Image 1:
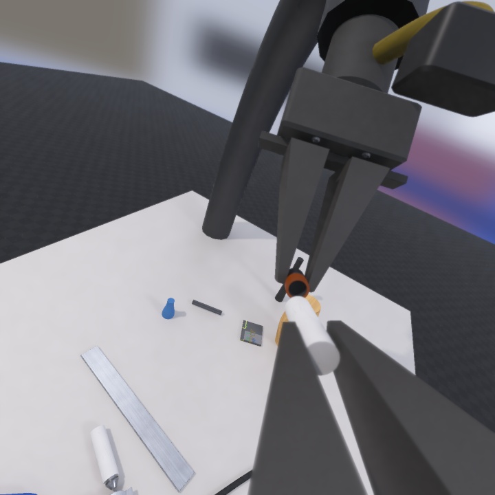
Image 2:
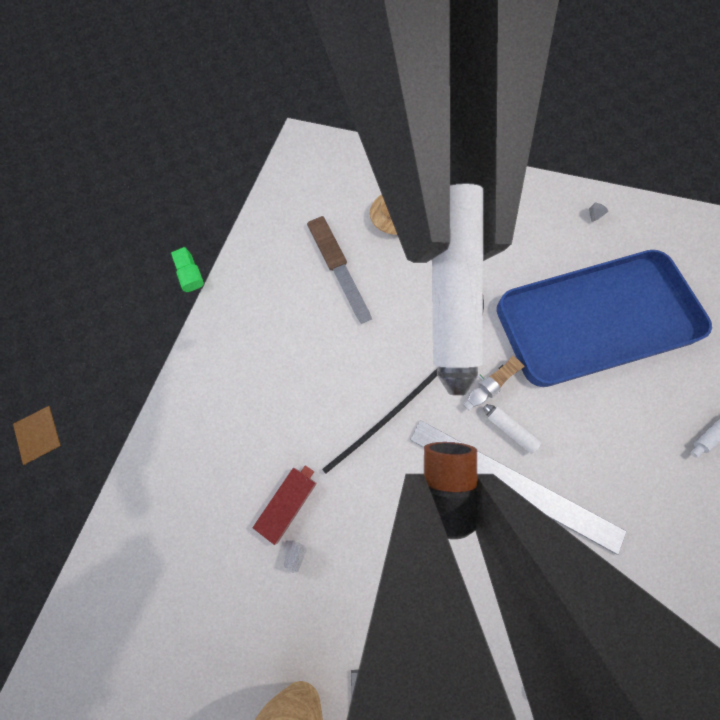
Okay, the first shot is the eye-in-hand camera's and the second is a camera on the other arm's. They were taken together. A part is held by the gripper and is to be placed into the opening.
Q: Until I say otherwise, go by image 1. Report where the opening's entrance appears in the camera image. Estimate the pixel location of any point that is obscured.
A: (297, 289)

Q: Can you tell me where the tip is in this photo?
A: (294, 302)

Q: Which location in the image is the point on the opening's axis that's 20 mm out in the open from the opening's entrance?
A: (302, 301)

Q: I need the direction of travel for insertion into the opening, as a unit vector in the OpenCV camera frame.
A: [0.05, -0.21, 0.98]

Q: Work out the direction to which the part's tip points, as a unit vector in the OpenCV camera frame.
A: [0.00, -0.16, 0.99]

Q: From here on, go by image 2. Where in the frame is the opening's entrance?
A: (450, 448)

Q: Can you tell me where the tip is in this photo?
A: (457, 393)

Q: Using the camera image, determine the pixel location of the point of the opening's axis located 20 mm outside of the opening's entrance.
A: (451, 380)

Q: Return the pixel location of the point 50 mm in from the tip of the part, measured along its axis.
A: (456, 220)

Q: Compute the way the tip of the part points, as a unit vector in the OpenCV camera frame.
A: [0.03, 0.99, 0.11]

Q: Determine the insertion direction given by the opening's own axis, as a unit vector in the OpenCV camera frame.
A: [0.00, 1.00, 0.05]

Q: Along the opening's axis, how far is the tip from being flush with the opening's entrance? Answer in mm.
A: 15.5 mm

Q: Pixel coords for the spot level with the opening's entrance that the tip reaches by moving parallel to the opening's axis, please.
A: (456, 445)

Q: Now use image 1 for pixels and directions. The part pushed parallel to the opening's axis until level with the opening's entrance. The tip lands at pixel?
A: (291, 292)

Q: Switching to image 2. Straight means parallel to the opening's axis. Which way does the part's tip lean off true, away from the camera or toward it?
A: Away

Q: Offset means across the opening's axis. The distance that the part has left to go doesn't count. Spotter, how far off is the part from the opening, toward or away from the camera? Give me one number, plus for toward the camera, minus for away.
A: -3.9 mm

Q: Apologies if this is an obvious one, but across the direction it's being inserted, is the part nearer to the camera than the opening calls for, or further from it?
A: further

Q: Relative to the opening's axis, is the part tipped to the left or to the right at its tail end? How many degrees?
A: left, 1°

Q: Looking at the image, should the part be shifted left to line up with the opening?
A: Yes

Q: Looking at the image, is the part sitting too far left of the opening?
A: No
